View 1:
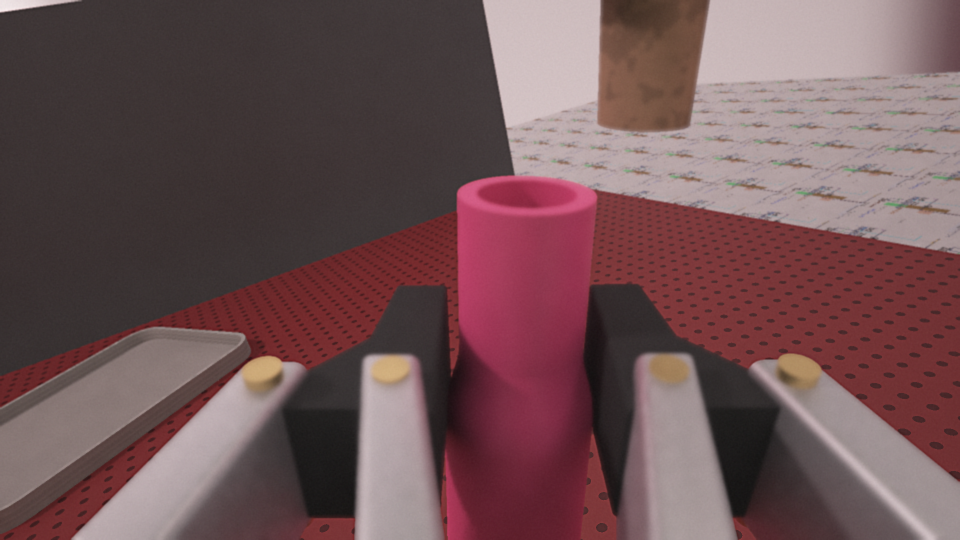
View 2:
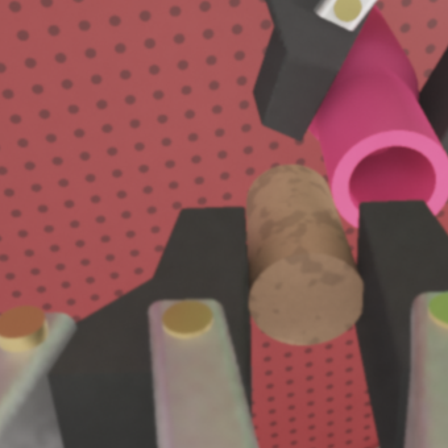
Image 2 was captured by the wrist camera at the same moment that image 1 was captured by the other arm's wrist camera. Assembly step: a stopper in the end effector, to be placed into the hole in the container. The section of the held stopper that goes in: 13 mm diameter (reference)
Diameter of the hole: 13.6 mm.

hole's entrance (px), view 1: [526, 193]
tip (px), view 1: [642, 123]
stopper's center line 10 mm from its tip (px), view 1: [649, 45]
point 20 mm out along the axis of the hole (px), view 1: [532, 32]
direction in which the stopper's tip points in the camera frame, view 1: [0.02, 0.91, 0.41]
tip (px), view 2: [288, 201]
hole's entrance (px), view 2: [392, 184]
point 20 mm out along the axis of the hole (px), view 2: [421, 260]
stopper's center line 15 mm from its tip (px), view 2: [300, 263]
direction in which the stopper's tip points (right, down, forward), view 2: [-0.02, -0.49, 0.87]
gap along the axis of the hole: 8.4 mm
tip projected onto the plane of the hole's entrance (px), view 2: [284, 173]
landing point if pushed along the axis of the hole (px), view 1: [635, 183]
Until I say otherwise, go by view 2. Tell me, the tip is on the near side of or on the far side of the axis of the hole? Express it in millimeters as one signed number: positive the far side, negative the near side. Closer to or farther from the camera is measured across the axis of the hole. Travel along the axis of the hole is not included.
-6.7
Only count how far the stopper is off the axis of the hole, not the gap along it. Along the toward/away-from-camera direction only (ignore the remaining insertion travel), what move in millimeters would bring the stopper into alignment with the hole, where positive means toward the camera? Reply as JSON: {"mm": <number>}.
{"mm": -6.7}
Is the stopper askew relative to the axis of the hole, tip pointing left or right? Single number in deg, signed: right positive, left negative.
-1
